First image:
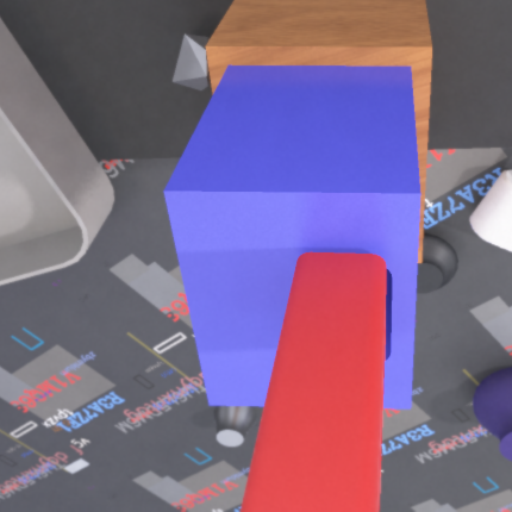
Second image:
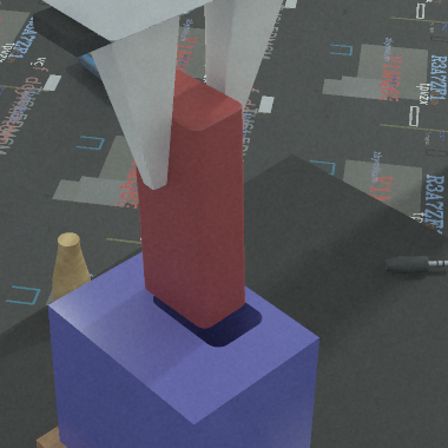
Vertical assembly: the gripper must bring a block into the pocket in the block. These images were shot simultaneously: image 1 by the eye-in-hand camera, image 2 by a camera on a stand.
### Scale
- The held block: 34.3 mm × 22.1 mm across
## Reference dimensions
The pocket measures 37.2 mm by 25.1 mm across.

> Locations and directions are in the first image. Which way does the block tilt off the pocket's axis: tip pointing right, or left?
right
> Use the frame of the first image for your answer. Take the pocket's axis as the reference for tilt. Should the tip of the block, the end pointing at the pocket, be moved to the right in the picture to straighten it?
No
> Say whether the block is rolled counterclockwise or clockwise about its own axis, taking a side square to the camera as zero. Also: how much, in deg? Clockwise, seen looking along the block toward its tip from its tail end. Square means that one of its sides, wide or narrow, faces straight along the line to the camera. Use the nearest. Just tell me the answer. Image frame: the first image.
7° counterclockwise
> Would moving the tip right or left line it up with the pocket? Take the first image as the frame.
right
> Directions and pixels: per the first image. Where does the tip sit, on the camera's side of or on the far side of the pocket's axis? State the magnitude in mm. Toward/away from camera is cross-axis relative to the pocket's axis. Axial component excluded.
6.6 mm to the camera's side
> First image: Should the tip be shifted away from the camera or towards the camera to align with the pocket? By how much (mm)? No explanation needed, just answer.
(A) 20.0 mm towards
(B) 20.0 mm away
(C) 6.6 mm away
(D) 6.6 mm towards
C
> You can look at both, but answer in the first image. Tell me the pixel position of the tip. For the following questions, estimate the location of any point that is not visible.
(343, 303)
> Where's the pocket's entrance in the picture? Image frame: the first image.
(344, 316)
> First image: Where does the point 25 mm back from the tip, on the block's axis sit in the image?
(333, 382)
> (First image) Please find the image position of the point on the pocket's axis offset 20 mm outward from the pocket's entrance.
(339, 378)
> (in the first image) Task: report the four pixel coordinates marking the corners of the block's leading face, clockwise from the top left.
(299, 252), (383, 254), (382, 350), (306, 348)
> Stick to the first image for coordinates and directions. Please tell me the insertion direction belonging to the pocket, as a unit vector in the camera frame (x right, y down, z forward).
[0.02, -0.53, 0.85]
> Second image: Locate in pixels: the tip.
(194, 295)
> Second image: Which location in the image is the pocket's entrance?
(207, 308)
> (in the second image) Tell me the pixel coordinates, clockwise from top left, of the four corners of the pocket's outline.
(147, 298), (197, 268), (268, 318), (217, 351)
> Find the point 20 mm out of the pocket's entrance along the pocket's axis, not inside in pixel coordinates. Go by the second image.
(207, 265)
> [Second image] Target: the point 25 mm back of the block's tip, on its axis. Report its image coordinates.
(192, 241)
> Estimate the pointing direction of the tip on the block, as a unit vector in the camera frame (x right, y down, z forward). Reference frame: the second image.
[0.02, 0.82, 0.57]
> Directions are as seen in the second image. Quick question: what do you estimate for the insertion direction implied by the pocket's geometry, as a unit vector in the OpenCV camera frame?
[-0.01, 0.81, 0.58]
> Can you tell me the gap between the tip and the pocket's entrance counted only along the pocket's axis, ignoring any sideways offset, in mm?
2.0
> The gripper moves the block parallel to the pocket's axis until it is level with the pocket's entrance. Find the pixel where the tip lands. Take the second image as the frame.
(194, 299)
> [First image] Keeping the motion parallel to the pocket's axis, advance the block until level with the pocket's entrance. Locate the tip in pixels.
(343, 298)
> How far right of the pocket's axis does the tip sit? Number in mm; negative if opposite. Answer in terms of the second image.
-4.6
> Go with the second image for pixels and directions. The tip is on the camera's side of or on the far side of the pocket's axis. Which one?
far side
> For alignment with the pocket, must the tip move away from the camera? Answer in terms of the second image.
no
